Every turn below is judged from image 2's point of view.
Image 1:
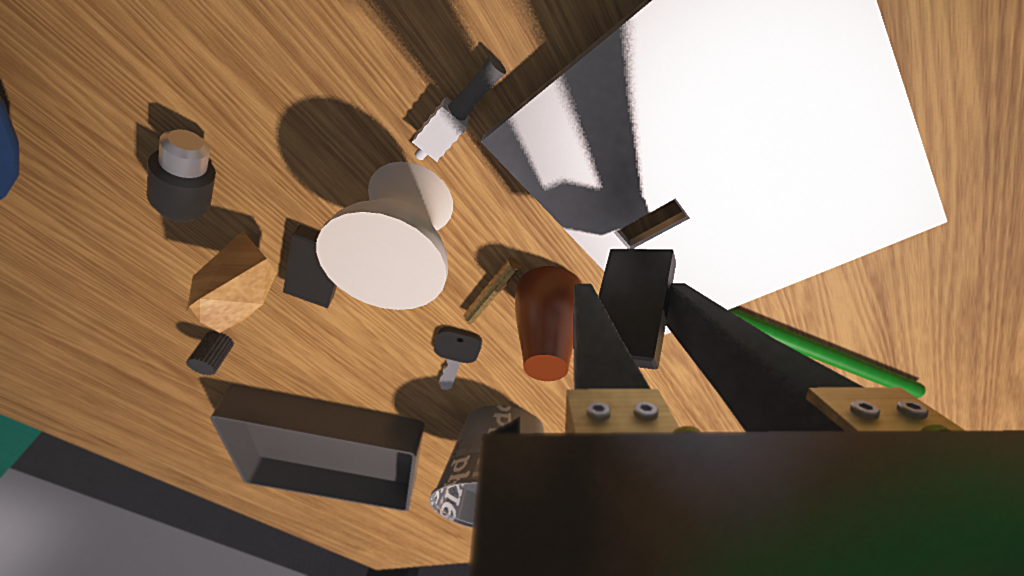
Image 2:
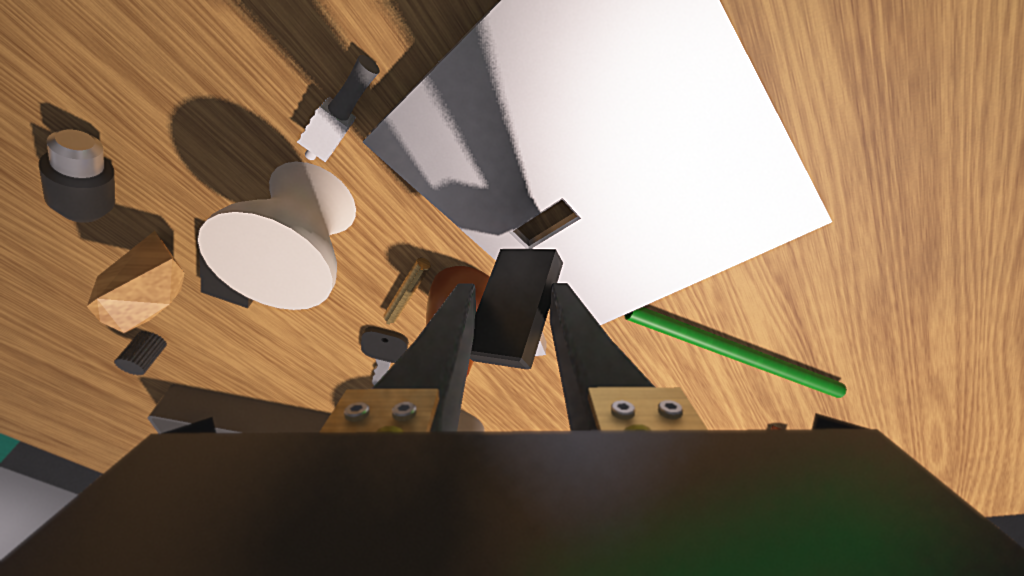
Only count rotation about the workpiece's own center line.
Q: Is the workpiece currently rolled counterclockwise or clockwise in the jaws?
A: counterclockwise
